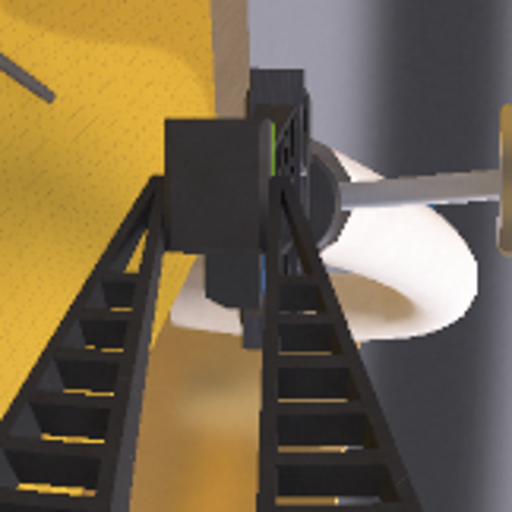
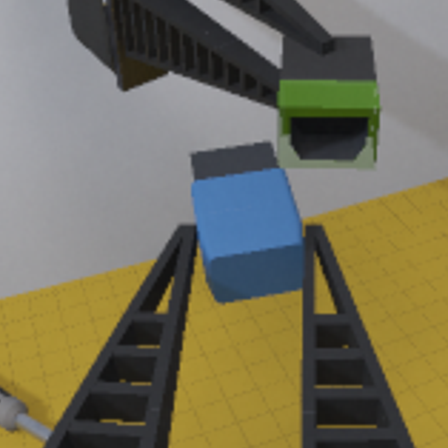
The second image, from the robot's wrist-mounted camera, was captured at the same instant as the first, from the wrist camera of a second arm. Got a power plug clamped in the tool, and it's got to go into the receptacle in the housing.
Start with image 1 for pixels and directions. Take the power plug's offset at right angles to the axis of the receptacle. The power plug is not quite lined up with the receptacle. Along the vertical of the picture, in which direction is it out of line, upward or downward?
Downward
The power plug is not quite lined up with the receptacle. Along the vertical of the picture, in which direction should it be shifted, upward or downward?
Upward
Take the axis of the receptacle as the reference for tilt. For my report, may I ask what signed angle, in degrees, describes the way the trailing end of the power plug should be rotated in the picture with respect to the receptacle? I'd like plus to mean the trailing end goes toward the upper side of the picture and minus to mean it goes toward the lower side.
-13°
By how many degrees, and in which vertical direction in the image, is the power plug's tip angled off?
13° down
